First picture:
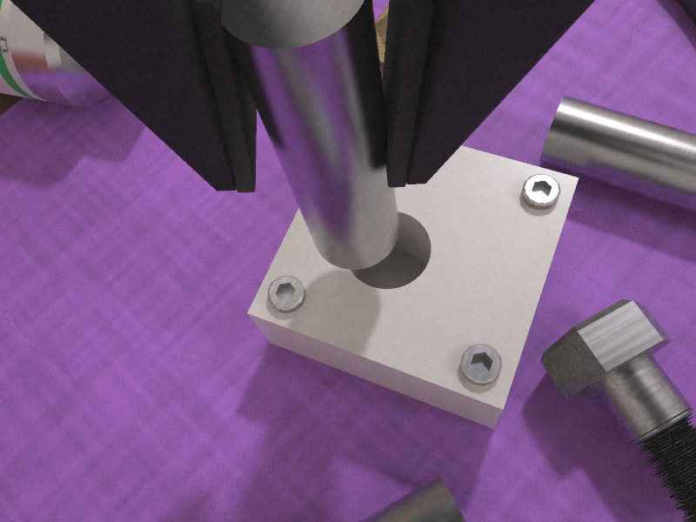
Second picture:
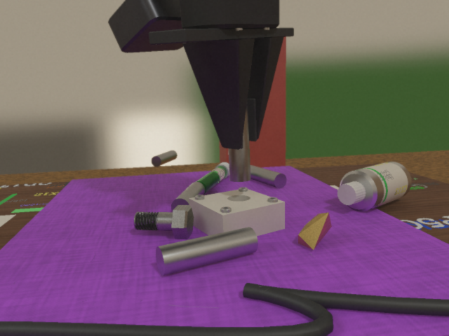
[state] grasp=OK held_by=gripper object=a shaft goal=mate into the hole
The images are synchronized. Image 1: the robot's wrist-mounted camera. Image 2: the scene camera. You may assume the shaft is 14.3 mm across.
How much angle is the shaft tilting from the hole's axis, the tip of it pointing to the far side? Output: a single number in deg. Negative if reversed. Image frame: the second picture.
-1
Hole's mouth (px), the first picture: (387, 248)
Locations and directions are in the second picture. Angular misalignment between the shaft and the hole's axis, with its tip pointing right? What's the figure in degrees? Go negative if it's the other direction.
1
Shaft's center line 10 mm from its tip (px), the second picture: (239, 165)
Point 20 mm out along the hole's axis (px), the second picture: (238, 169)
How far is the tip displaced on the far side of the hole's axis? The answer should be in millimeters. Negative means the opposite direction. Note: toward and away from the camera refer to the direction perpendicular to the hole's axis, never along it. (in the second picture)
4.6
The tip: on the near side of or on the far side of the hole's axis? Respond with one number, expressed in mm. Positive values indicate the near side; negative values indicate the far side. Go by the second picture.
-4.6
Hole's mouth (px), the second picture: (238, 198)
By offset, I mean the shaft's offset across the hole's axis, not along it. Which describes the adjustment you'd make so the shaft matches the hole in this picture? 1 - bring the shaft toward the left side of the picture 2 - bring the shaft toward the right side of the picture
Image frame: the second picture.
1
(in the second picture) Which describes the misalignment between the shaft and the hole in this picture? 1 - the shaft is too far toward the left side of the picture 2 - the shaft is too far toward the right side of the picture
2
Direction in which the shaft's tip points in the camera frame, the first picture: [0.12, 0.37, 0.92]
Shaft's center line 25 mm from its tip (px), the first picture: (333, 147)
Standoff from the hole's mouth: 11.6 mm
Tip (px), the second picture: (240, 179)
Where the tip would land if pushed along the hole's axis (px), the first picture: (362, 258)
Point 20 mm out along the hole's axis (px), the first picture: (379, 193)
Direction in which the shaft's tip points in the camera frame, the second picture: [0.05, 0.98, 0.17]
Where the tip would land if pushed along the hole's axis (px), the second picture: (240, 196)
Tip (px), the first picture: (355, 229)
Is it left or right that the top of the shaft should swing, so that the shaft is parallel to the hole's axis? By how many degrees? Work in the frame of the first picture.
0°
